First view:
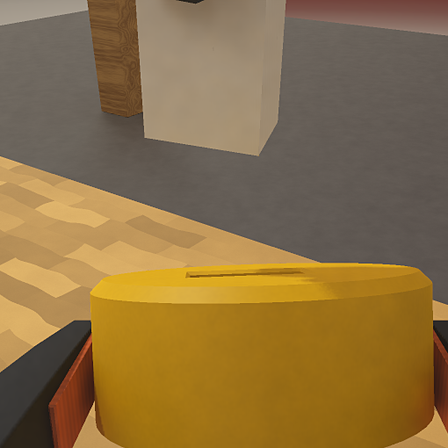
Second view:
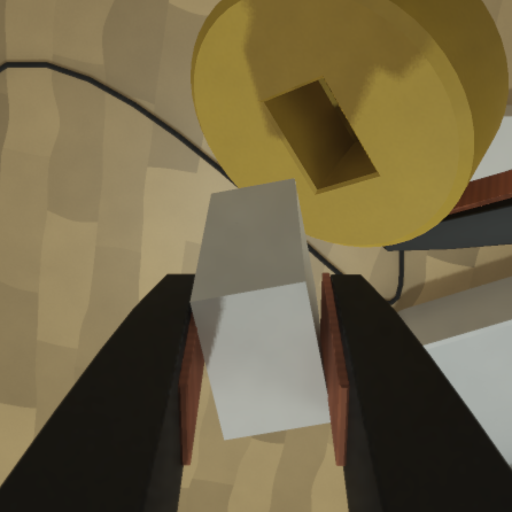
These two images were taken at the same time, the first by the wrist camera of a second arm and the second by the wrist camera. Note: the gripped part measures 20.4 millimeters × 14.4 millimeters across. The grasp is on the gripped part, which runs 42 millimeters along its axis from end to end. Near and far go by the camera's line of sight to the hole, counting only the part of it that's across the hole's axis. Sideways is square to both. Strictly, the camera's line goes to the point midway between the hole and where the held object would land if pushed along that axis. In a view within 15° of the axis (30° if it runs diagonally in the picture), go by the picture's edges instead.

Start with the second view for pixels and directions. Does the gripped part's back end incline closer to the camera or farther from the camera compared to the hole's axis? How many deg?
32 deg closer
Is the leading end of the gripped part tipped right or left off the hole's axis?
left
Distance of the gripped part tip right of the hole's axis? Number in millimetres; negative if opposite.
+4.3
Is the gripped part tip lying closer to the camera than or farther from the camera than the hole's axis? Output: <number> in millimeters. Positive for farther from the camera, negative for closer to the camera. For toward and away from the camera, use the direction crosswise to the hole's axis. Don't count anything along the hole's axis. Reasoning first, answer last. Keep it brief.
The second view: leading end at [264, 240], hole at [318, 138]
The first view: leading end at [213, 129], hole at [248, 272]
Let g be the gap along the axis, d the offset away from the second view's camera, and s the offset to the right in the second view
s ≈ 4.3 mm
In the second view it looks 19.5 mm out along the axis: 0.66 g + 0.76 d - 0.02 s = 19.5
In the first view it looks 25.8 mm out along the axis: 1.0 g + 0.06 d - 0.03 s = 25.8
Solving: g = 25.7 mm, d = 3.4 mm
Final answer: +3.4
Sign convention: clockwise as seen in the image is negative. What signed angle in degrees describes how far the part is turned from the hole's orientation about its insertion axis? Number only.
-20
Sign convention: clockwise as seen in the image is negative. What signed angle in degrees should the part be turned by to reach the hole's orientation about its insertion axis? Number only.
20
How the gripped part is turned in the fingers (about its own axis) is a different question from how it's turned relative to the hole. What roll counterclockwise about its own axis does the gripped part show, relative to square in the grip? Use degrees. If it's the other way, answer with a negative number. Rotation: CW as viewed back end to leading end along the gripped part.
+11
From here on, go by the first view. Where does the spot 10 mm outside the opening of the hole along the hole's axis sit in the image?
[246, 216]
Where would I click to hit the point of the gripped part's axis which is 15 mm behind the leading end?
[213, 45]
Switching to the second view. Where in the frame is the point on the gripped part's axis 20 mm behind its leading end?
[263, 289]
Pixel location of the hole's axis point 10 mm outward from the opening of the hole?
[295, 165]
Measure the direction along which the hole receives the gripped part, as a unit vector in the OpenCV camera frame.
[0.47, -0.56, 0.68]
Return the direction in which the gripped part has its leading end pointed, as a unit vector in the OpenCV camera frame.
[-0.01, -0.34, 0.94]
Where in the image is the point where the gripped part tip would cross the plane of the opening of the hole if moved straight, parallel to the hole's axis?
[326, 163]
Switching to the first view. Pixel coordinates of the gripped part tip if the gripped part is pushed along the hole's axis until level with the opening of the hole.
[218, 272]
